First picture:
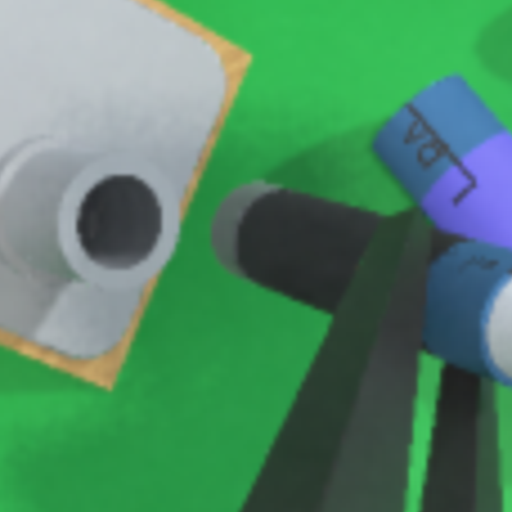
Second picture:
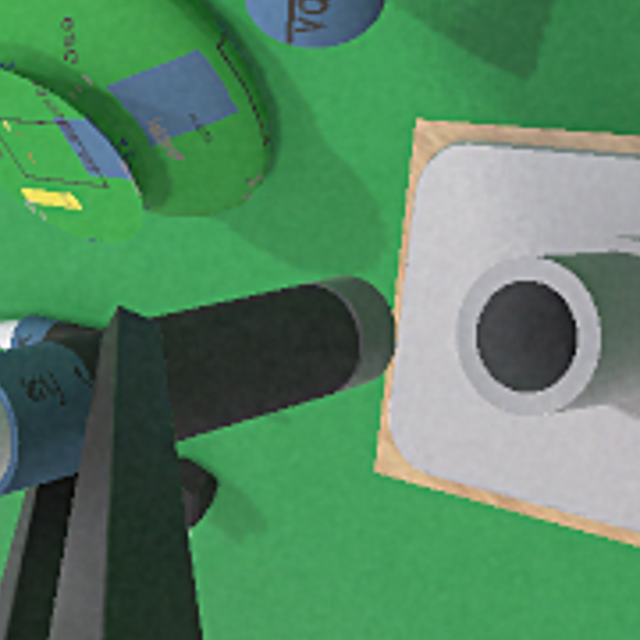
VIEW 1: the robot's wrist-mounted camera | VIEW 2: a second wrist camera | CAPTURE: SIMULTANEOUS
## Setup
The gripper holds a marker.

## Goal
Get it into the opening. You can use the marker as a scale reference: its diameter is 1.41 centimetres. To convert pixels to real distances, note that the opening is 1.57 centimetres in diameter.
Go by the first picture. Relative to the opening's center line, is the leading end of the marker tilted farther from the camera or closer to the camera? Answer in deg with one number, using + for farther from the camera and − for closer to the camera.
5
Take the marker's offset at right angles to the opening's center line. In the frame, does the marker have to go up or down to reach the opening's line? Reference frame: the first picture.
It has to go down in the frame.
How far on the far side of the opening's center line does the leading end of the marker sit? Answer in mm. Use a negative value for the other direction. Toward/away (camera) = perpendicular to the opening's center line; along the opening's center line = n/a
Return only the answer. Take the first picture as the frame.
3
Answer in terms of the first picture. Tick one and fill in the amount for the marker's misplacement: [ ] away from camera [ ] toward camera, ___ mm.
Away from camera, 3 mm
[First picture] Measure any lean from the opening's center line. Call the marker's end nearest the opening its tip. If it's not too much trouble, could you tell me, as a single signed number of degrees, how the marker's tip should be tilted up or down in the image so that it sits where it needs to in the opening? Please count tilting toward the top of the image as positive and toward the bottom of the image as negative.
-4°
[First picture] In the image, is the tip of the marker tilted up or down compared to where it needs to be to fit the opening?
up
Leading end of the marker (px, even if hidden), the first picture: [252, 230]
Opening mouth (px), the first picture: [120, 222]
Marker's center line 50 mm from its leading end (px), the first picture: [444, 294]
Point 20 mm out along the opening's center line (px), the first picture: [180, 234]
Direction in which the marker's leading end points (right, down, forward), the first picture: [-0.48, -0.20, 0.86]
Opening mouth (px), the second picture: [525, 336]
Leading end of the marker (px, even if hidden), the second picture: [352, 329]
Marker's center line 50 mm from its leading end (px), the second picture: [85, 400]
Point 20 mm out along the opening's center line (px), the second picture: [440, 346]
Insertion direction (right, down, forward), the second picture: [0.78, -0.10, 0.62]
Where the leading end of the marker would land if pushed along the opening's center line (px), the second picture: [506, 315]
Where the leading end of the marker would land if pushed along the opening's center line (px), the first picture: [140, 209]
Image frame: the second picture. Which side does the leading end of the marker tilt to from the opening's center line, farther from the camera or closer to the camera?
Farther
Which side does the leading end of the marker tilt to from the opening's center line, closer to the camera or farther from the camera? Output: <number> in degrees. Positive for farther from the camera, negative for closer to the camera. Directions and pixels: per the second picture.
4
